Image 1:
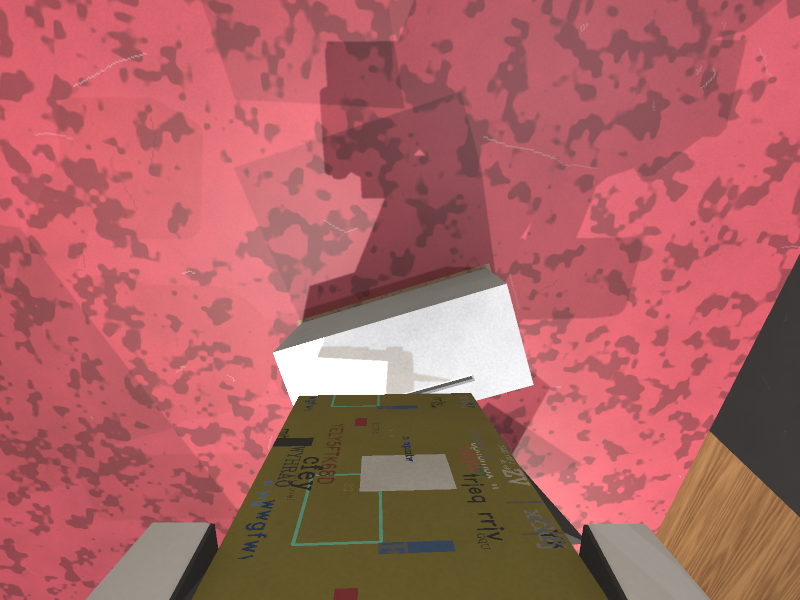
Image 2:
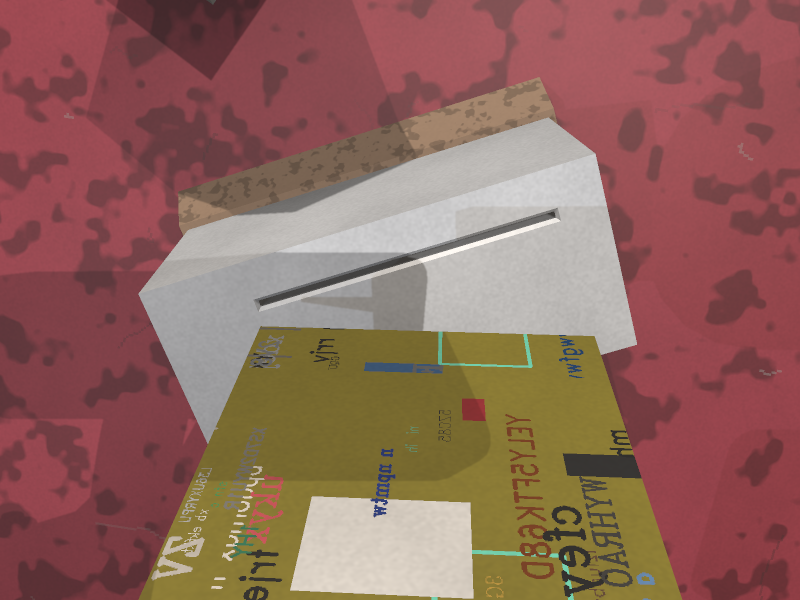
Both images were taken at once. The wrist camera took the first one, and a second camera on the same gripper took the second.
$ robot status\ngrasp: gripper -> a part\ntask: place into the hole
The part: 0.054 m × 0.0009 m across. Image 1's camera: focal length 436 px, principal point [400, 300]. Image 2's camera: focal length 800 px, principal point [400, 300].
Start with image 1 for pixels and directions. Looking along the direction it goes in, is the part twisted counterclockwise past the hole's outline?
No.
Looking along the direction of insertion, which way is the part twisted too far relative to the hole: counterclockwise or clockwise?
clockwise
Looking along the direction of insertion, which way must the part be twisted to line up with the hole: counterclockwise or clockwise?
counterclockwise
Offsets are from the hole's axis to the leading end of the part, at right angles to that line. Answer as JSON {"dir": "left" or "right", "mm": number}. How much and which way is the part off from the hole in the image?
{"dir": "left", "mm": 4}
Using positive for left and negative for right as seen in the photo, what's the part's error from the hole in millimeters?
+4 mm
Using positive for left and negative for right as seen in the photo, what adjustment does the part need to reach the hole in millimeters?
-4 mm
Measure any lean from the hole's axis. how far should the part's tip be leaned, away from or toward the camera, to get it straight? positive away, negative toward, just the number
-6°
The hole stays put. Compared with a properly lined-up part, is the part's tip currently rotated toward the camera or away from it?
The tip is rotated 6° away from the camera.
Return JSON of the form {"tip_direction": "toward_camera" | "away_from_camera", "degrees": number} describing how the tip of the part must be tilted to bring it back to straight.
{"tip_direction": "toward_camera", "degrees": 6}
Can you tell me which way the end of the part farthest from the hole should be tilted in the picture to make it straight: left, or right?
Left
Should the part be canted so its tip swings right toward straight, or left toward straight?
Right
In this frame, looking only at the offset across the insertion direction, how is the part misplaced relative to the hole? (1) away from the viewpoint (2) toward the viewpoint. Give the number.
2
